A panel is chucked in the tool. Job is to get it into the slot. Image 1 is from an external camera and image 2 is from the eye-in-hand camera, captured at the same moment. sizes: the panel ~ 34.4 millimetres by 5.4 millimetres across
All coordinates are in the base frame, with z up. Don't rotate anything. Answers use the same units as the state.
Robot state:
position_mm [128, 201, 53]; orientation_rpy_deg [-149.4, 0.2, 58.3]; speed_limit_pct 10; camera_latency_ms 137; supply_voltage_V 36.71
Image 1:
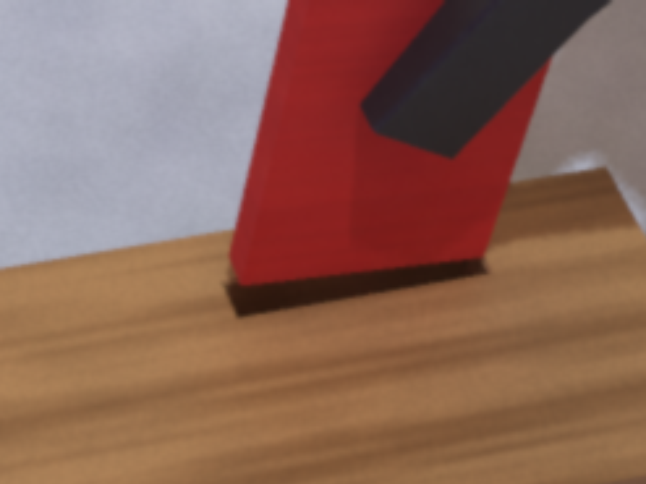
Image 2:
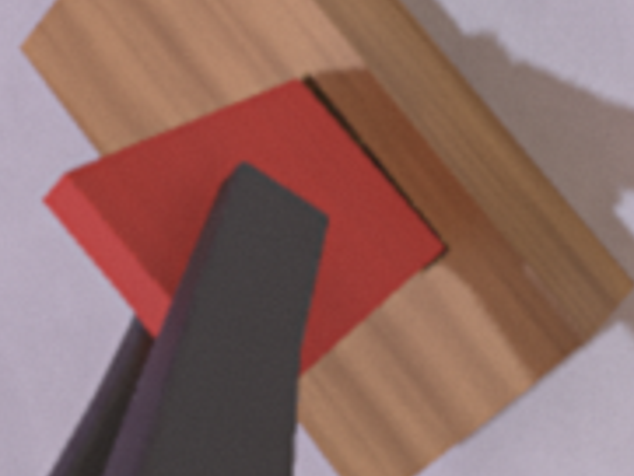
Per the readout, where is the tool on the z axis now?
53 mm
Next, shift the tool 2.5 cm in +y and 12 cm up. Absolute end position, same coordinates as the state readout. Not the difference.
[128, 226, 173]
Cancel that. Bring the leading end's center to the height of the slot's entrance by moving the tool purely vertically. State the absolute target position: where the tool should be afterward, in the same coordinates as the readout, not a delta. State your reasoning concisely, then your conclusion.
Now at [128, 201, 53]
Move by [0, 0, -3]
x: 128 + 0 = 128
y: 201 + 0 = 201
z: 53 - 3 = 50
=> [128, 201, 50]
